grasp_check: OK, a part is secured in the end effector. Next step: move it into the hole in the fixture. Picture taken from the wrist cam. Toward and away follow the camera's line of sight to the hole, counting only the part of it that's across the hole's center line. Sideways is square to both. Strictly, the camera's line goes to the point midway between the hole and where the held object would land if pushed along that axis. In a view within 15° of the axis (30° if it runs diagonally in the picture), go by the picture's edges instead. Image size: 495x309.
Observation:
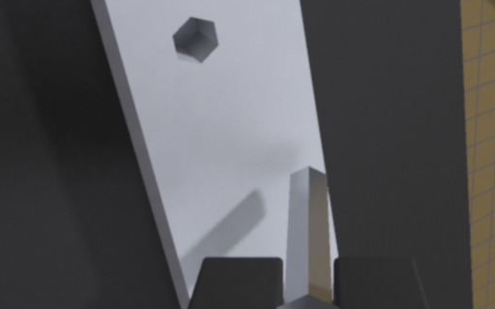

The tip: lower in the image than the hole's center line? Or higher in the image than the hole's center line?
lower
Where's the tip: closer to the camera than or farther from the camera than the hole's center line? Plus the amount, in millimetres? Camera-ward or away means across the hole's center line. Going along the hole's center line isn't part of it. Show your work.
Tip at [308, 181], hole at [196, 40]
Gap along the axis ≈ 5.7 mm
Pushed straight in, it lands at [290, 165]
Its miss has a component of 150.8 px farther from the camera
Scale that way ≈ 5.37 px/mm
Offset = 150.8 / 5.37 = 28.1 mm
=> farther, 28.1 mm
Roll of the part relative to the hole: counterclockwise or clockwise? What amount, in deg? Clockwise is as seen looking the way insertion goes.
clockwise, 8 degrees
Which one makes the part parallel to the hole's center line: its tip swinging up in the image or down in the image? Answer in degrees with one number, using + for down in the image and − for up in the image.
26
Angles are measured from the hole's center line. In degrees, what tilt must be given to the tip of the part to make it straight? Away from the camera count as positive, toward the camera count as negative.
-20°
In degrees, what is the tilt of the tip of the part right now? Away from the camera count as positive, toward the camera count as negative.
+20°
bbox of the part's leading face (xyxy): [290, 165, 326, 198]
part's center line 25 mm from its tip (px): [308, 307]
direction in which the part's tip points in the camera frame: [0.00, -0.39, 0.92]
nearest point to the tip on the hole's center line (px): [212, 52]
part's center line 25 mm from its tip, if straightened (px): [414, 273]
